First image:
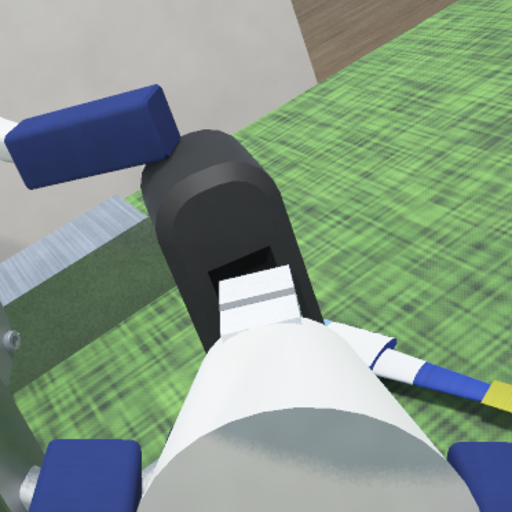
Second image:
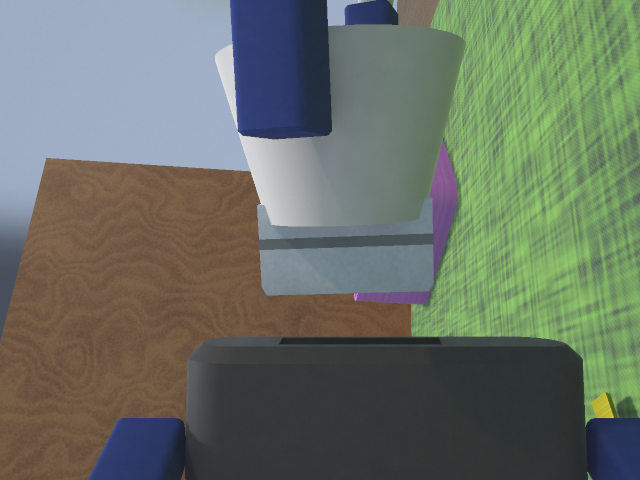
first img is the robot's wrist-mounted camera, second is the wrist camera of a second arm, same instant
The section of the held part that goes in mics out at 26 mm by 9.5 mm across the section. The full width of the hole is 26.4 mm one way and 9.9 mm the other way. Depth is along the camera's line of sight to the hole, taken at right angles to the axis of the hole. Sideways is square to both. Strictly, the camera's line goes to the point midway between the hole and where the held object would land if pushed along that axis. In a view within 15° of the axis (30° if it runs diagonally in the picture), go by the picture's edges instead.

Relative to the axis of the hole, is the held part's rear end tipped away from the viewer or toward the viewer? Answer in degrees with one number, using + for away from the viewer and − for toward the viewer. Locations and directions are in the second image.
-12.0
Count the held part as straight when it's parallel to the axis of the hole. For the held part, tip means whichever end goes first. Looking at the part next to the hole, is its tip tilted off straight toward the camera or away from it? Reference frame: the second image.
Its tip is tilted off away from the camera.
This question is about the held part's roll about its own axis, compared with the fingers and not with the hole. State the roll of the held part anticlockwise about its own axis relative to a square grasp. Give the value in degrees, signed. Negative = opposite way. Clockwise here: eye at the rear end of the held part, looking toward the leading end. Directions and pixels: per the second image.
15.9
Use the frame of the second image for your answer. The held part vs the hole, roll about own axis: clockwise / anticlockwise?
Clockwise
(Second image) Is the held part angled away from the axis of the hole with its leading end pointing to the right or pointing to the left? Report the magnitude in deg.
1.7° right
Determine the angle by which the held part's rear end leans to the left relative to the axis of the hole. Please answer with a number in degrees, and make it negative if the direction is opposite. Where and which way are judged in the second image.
1.7
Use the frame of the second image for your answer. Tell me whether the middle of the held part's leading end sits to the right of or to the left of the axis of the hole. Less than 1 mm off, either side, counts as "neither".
Left
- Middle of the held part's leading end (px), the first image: (275, 348)
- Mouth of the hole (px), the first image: (265, 329)
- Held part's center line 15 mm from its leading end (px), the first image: (286, 420)
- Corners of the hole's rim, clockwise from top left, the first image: (207, 271), (269, 245), (318, 381), (262, 407)
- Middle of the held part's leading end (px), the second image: (347, 287)
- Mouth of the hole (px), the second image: (363, 340)
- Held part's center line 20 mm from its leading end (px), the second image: (342, 161)
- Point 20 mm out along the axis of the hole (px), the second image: (362, 216)
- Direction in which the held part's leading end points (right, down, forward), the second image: [0.04, 0.99, 0.12]
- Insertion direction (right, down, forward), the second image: [0.00, 1.00, -0.09]
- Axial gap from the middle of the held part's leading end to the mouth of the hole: 8.6 mm
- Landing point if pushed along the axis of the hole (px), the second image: (347, 341)
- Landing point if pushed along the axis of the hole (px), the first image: (258, 317)
